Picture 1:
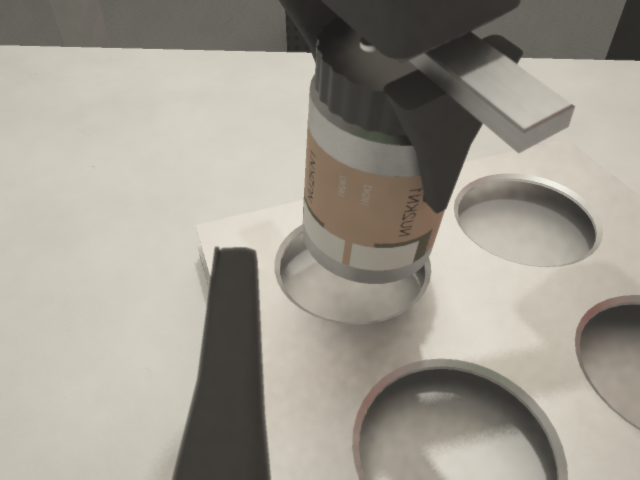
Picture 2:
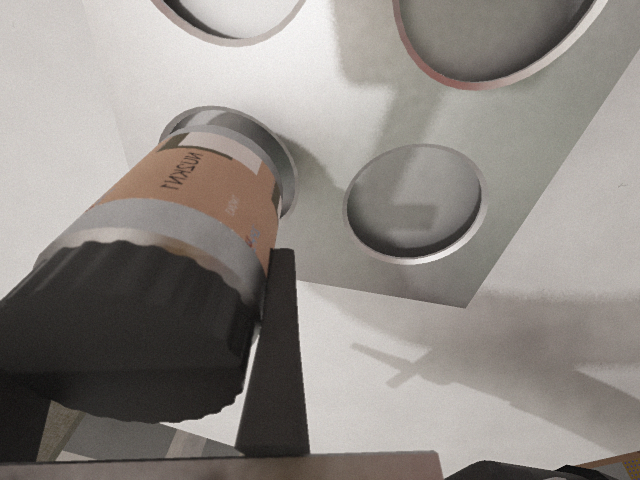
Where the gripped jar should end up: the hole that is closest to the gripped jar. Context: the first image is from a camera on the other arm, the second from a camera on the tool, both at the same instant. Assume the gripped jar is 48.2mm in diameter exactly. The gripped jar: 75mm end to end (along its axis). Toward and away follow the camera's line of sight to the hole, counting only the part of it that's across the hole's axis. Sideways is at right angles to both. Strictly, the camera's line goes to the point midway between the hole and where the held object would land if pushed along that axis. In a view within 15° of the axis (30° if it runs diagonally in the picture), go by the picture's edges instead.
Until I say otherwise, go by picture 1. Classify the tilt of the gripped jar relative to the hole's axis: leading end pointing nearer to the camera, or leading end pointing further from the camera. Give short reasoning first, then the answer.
If it were straight, the gripped jar would be seen about 48° from end-on
It's seen about 43° from end-on
Its back end leans 48 - 43 = 5° nearer to the camera, so its leading end points further from the camera
=> further

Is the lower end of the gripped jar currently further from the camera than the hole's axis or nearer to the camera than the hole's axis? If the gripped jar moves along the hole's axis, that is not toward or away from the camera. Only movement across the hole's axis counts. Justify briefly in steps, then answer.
Picture 1: leading end at (367, 235), hole at (352, 262)
Picture 2: leading end at (220, 187), hole at (228, 180)
Let g be the gap along the axis, d the offset away from picture 1's camera, and s the offset to the right in picture 1
s ≈ 5.0 mm
In picture 1 it looks 10.3 mm out along the axis: 0.7 g + 0.71 d - 0.01 s = 10.3
In picture 2 it looks -1.2 mm across the axis (right is positive): -0.99 d - 0.11 s = -1.2
Solving: g = 14.1 mm, d = 0.7 mm
=> further

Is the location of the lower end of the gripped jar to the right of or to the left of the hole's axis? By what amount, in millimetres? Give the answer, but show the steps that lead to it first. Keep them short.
Leading end at (367, 235), hole at (352, 262)
Gap along the axis ≈ 14.1 mm
Pushed straight in, it lands at (365, 262)
Its miss has a component of 12.9 px to the right
Scale that way ≈ 2.58 px/mm
Offset = 12.9 / 2.58 = 5.0 mm
=> right, 5.0 mm

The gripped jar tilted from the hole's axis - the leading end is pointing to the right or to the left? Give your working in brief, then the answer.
Leading end at (367, 235)
50 mm back along its center line: (387, 124)
If it were straight, that would be at (375, 116)
The difference has a component of 12.6 px to the right
At about 3.29 px/mm, that's 12.6 / 3.29 = 3.8 mm
Its back end leans asin(3.8 / 50) = 4° that way, so its leading end points to the left
=> left
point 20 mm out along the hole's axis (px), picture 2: (211, 205)
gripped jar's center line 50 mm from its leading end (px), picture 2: (172, 280)
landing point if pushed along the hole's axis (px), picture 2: (231, 171)
